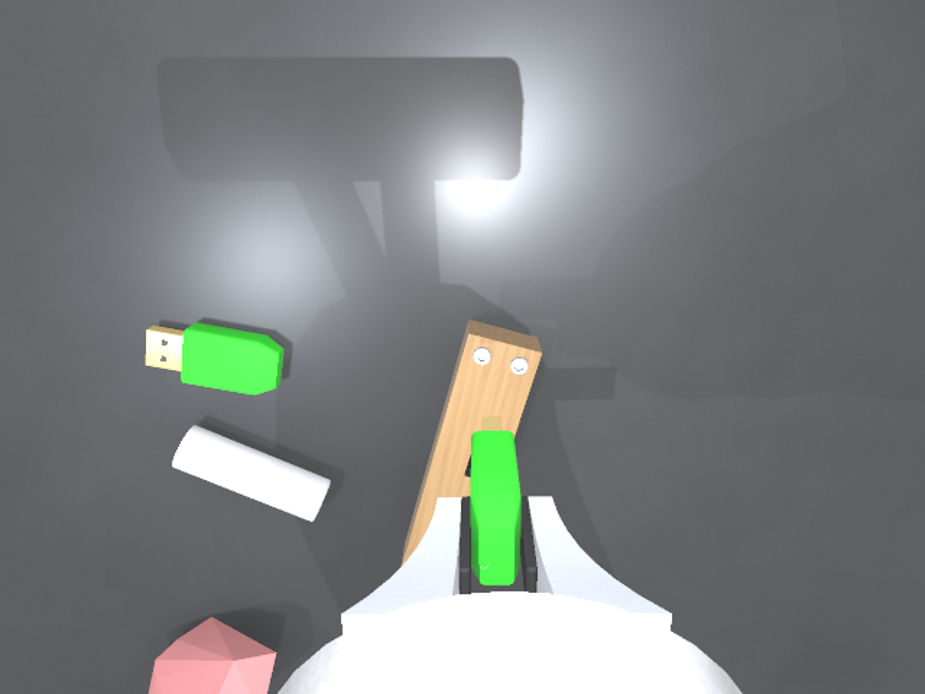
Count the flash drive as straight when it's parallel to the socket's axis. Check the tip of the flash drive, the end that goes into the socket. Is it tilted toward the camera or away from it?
Toward the camera
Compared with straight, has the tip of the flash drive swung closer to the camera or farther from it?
closer
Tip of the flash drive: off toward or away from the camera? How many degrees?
Toward, 1.6°
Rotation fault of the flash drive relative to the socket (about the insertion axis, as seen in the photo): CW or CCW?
CCW
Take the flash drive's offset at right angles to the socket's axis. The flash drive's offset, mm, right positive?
4.1 mm
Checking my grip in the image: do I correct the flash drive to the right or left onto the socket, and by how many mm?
Left, 4.1 mm
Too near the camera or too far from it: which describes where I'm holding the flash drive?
Too near the camera.
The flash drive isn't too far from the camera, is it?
No, it isn't.
